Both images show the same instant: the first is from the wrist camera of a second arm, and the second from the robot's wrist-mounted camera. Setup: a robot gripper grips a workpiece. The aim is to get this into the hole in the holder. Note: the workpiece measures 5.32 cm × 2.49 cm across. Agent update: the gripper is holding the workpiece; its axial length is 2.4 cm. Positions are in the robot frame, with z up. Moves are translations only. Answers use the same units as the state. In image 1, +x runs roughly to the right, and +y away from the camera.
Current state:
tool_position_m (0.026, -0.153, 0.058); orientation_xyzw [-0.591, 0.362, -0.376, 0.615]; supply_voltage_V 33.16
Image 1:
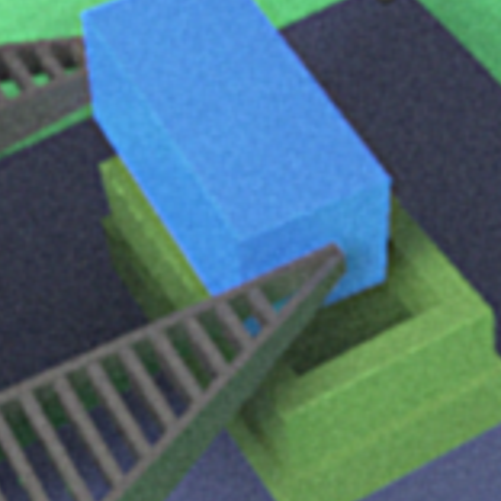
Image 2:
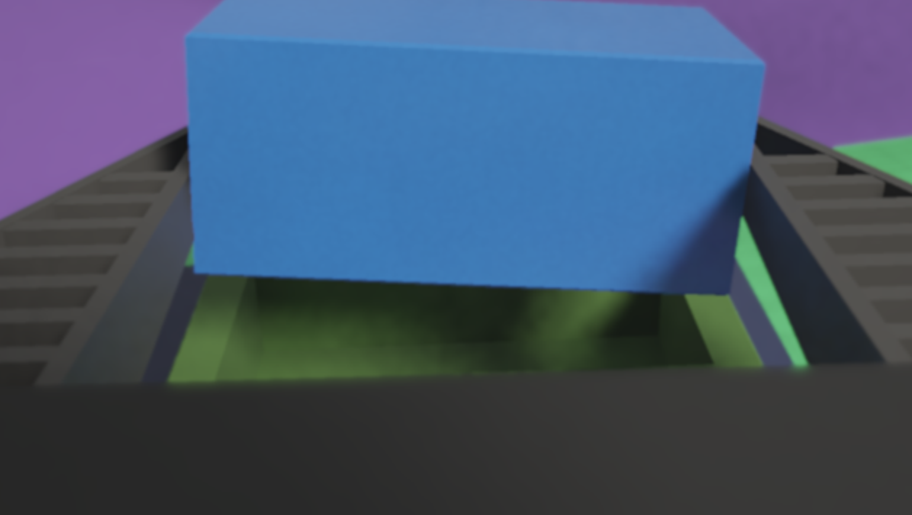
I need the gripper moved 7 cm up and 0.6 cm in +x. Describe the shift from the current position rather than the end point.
(0.006, 0.000, 0.070)

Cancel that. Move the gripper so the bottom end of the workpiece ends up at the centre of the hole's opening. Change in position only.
(0.007, 0.004, -0.014)
